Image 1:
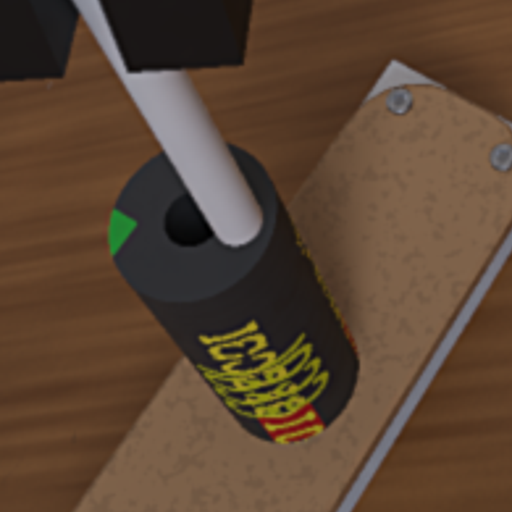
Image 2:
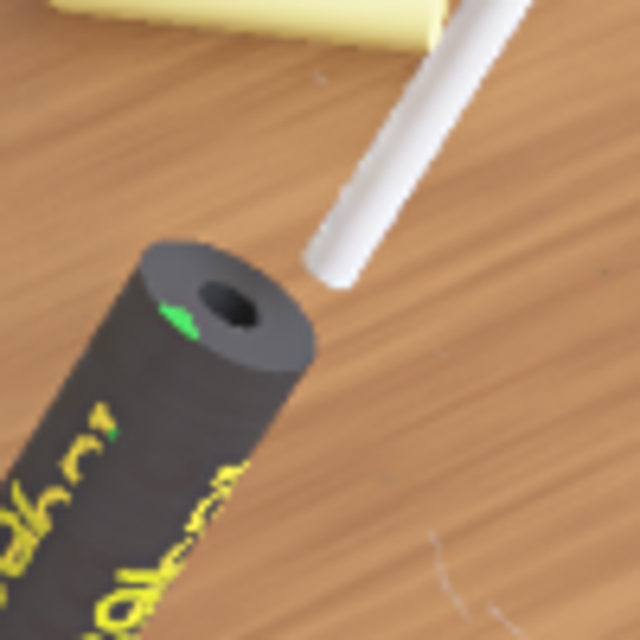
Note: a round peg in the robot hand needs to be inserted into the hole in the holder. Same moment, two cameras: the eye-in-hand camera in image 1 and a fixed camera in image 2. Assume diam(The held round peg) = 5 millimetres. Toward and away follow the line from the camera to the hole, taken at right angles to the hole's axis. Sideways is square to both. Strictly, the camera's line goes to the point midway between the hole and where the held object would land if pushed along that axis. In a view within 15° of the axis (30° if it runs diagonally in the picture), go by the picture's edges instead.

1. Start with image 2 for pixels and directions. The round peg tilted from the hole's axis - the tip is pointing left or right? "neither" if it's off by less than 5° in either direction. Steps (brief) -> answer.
Tip at (327, 269)
30 mm back along its center line: (491, 9)
If it were straight, that would be at (492, 10)
The difference has a component of 2.2 px left
At about 11.46 px/mm, that's 2.2 / 11.46 = 0.2 mm
Its back end leans asin(0.2 / 30) = 0° that way
So: neither

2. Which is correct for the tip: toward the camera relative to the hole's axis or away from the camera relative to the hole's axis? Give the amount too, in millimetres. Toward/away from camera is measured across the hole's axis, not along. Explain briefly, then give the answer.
Image 2: tip at (327, 269), hole at (229, 305)
Image 1: tip at (238, 221), hole at (193, 218)
Let g be the gap along the axis, d the offset away from image 2's camera, and s the offset to the right in image 2
s ≈ 5.6 mm
In image 2 it looks 7.4 mm out along the axis: 0.89 g + 0.47 d = 7.4
In image 1 it looks 3.6 mm across the axis (right is positive): 0.99 d - 0.15 s = 3.6
Solving: g = 5.9 mm, d = 4.5 mm
So: away, 4.5 mm
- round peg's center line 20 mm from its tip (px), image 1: (192, 141)
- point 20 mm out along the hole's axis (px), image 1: (144, 142)
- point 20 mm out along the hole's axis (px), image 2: (337, 134)
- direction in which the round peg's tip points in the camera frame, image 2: [-0.47, 0.72, 0.52]
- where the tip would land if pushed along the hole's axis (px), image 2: (294, 319)
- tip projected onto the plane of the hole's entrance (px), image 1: (250, 242)
